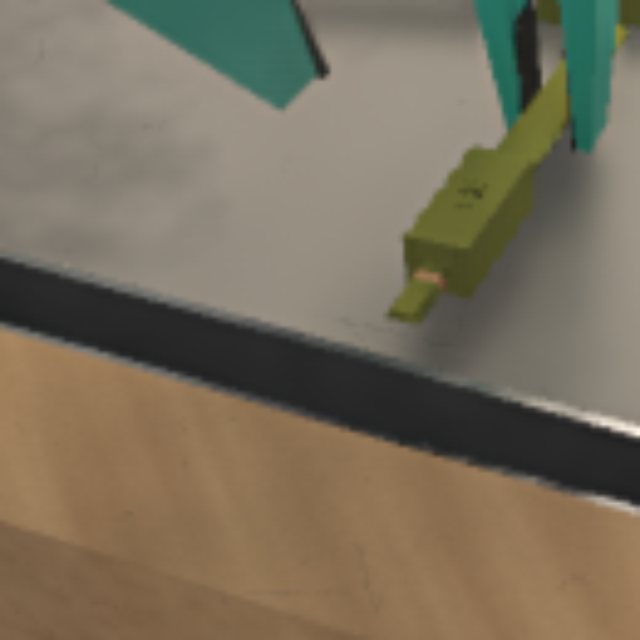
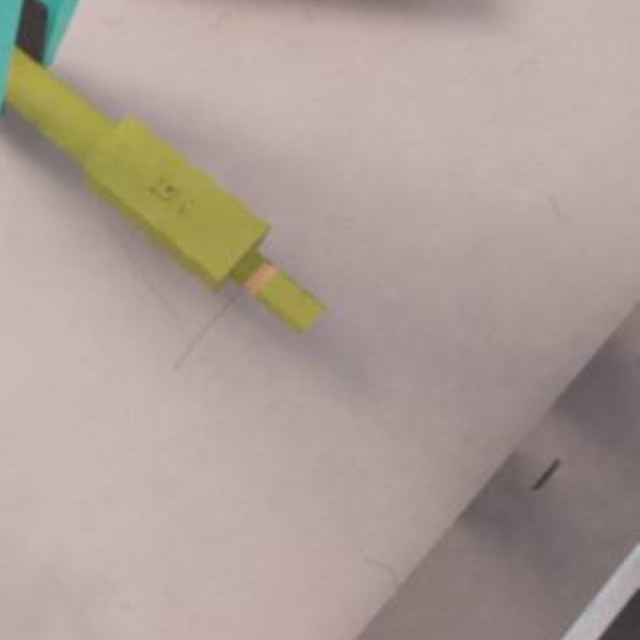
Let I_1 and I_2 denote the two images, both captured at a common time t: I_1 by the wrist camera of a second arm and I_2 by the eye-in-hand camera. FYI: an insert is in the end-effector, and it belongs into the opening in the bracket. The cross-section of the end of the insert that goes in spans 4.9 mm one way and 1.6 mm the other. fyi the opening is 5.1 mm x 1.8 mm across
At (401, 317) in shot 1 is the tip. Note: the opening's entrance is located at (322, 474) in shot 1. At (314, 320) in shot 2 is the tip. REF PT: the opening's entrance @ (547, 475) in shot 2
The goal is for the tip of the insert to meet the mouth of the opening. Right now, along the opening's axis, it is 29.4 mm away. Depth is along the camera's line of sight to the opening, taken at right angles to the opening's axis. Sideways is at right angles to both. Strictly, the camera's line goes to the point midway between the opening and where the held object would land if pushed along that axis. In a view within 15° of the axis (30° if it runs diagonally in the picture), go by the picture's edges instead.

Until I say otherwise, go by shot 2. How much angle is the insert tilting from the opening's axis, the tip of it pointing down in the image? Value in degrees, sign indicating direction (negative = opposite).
-2
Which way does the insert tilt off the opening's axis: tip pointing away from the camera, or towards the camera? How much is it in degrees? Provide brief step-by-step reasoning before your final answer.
If it were straight, the insert would be seen about 85° from end-on
It's seen about 89° from end-on
Its tail end leans 89 - 85 = 4° away from the camera, so its tip points towards the camera
Answer: towards, 4 deg
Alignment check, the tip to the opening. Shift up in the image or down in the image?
up
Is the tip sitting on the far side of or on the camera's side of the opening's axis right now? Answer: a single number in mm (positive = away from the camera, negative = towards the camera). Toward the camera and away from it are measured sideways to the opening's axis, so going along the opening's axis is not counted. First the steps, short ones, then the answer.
Shot 2: tip at (314, 320), opening at (547, 475)
Shot 1: tip at (401, 317), opening at (322, 474)
Let g be the gap along the axis, d the offset away from shot 2's camera, and s the offset downward in shot 2
s ≈ 3.8 mm
In shot 2 it looks 27.7 mm out along the axis: 0.94 g + 0.34 d - 0.01 s = 27.7
In shot 1 it looks -2.4 mm across the axis (right is positive): 0.71 d - 0.7 s = -2.4
Solving: g = 29.4 mm, d = 0.4 mm
Answer: 0.4
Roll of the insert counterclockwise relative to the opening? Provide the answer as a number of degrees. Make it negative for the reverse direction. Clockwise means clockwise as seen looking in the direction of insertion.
-3
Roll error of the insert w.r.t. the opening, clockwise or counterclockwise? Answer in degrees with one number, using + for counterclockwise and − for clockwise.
-3
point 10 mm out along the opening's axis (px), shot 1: (359, 417)
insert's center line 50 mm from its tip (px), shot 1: (547, 115)
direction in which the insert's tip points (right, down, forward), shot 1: [-0.37, 0.52, -0.77]
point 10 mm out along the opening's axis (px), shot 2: (471, 412)
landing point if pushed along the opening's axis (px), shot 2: (521, 497)
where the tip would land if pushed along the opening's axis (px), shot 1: (297, 475)
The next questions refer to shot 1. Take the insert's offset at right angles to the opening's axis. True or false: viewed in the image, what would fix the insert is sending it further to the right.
True
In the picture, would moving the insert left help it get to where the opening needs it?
No
